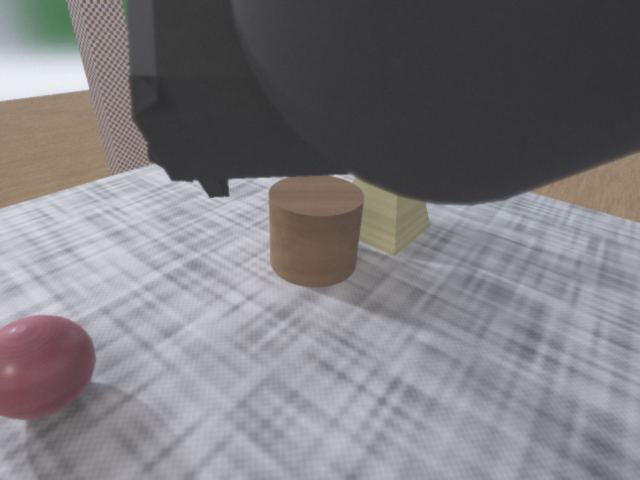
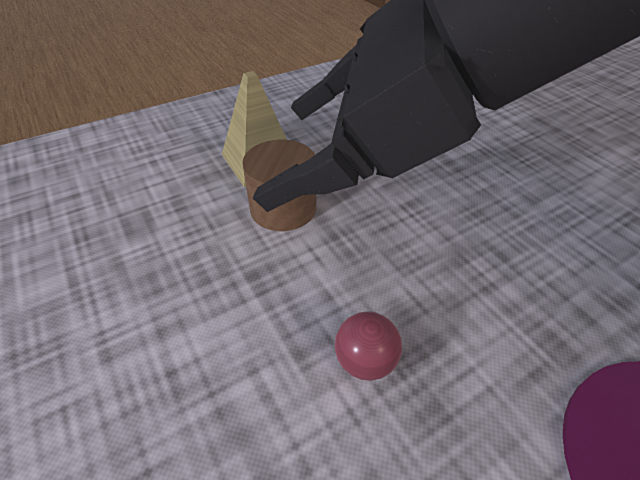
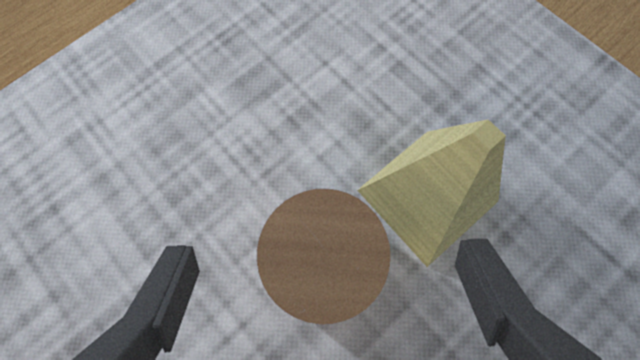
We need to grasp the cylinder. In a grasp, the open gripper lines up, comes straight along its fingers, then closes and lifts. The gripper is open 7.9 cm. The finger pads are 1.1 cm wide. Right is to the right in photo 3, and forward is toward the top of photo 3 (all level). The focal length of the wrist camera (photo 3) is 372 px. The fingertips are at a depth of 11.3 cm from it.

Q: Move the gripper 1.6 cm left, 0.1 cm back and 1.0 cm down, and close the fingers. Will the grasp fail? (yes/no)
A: no

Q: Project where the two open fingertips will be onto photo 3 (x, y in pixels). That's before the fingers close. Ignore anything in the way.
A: (159, 262) and (398, 257)

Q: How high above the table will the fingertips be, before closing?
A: 3.4 cm
